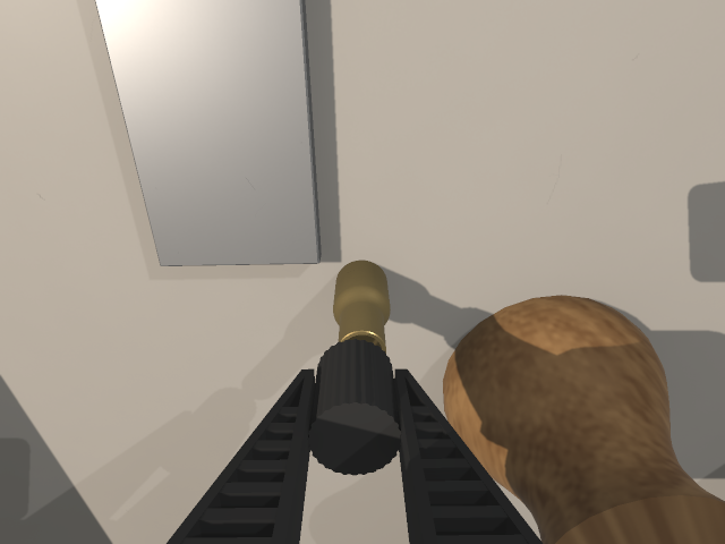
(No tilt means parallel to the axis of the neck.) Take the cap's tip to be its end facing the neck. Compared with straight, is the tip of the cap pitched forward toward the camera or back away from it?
The tip is pitched back away from the camera.
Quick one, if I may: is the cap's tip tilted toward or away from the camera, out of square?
Away
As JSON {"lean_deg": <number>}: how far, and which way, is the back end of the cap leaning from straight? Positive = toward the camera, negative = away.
{"lean_deg": 4}
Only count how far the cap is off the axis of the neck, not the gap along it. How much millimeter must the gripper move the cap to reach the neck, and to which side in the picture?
2.0 mm to the right
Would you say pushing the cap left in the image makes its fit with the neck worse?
Yes
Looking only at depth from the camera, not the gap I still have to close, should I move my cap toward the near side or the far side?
Toward the far side.
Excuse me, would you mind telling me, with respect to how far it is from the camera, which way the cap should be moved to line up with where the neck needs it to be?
Farther from the camera
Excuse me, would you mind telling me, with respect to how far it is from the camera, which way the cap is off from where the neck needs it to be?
Too near the camera
